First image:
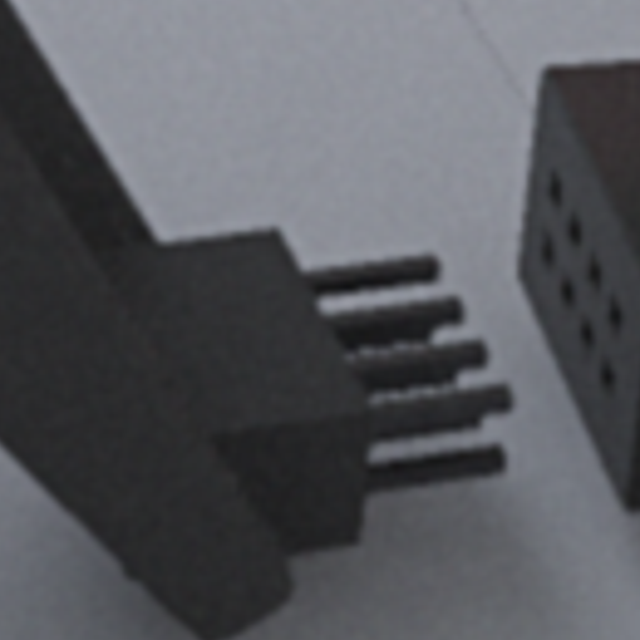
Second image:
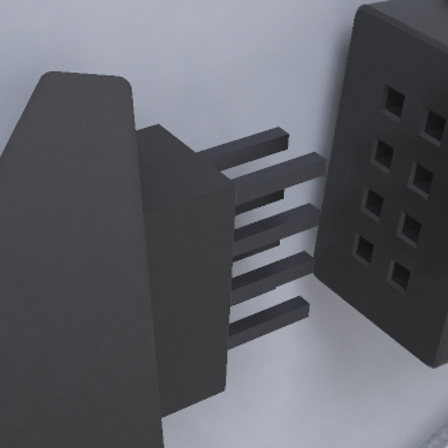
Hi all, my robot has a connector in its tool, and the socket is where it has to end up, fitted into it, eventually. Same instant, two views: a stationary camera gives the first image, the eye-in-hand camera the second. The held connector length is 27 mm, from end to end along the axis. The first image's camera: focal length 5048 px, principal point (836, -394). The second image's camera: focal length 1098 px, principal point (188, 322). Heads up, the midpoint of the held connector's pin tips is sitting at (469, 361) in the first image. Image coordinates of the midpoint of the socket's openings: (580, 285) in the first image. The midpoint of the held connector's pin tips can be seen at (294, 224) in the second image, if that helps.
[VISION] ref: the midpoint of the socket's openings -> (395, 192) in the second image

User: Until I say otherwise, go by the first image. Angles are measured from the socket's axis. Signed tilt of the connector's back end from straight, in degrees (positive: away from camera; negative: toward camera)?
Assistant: -3°
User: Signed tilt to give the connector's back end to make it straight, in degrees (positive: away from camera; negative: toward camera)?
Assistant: +3°
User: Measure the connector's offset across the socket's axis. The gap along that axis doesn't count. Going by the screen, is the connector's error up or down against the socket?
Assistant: The error is down on the screen.
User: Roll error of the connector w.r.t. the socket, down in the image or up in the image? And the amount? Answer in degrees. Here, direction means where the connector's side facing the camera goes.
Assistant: 0°
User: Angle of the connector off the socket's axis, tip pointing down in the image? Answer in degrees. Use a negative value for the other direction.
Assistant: -3
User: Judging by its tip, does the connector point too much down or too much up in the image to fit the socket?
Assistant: up
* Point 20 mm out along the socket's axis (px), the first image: (299, 309)
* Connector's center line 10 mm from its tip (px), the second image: (202, 258)
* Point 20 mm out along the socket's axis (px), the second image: (213, 244)
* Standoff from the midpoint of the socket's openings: 8 mm
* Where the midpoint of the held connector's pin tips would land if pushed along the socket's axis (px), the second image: (364, 204)
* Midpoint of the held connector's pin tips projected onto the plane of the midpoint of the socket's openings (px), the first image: (587, 351)
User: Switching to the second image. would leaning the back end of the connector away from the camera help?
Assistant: no
